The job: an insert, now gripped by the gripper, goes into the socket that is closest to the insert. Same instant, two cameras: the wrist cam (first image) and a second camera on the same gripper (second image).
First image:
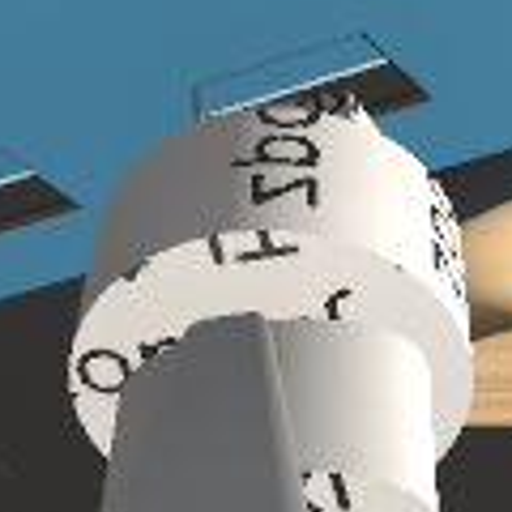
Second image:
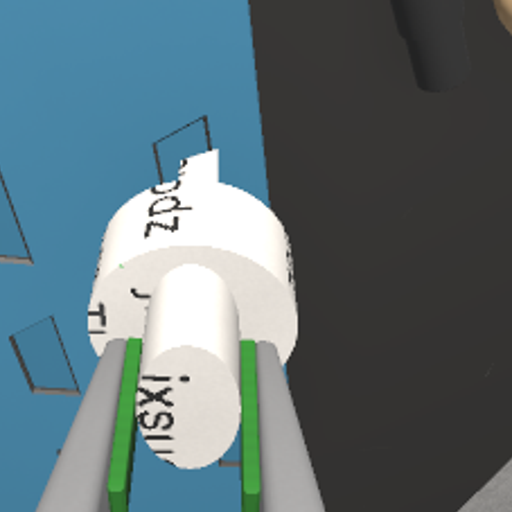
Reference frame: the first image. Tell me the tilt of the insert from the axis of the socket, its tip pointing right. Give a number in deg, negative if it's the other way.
2.5
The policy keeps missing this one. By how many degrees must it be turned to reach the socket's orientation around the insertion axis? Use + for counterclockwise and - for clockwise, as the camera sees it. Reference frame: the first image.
8.1°
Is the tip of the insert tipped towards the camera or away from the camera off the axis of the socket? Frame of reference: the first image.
away
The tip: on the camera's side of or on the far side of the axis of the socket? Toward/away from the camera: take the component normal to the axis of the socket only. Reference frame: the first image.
far side
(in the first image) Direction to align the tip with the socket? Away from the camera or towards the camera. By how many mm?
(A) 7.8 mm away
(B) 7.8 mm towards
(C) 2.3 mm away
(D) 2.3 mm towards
D
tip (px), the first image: (283, 130)
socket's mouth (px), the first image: (295, 99)
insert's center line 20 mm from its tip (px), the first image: (277, 243)
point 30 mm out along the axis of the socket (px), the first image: (304, 304)
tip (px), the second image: (199, 193)
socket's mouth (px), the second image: (188, 180)
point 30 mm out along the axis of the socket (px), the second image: (205, 269)
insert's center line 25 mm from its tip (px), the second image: (195, 270)
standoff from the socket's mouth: 2.3 mm
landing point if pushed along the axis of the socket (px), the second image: (198, 187)
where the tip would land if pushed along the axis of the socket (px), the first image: (282, 116)
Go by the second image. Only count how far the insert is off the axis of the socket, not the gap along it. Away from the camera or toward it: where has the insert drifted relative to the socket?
Away from it
